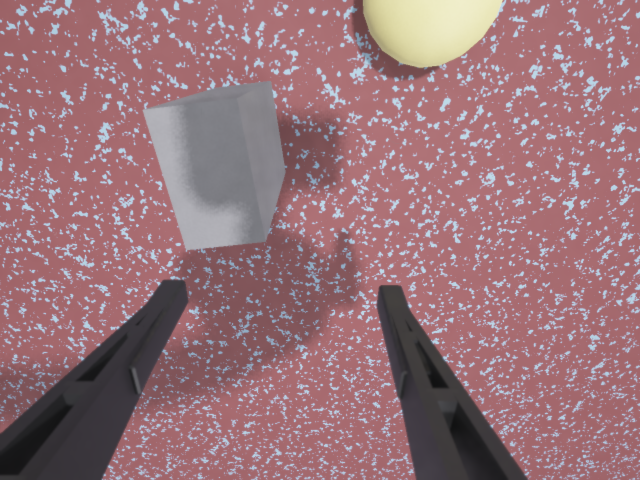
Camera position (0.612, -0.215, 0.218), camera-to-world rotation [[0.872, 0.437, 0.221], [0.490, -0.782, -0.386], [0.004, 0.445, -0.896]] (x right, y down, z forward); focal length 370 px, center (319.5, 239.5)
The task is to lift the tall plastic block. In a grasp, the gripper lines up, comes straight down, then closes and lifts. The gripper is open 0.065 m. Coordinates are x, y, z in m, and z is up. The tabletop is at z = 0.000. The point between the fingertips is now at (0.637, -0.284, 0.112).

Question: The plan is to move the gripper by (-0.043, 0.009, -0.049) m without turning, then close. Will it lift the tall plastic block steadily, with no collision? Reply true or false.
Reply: true
